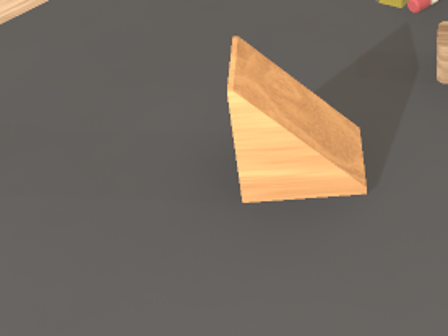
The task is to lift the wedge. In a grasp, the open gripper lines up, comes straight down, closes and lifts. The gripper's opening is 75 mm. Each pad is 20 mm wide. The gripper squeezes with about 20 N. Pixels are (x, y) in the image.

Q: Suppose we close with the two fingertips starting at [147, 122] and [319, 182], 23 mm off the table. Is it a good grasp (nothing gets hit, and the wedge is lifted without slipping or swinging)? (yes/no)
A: no
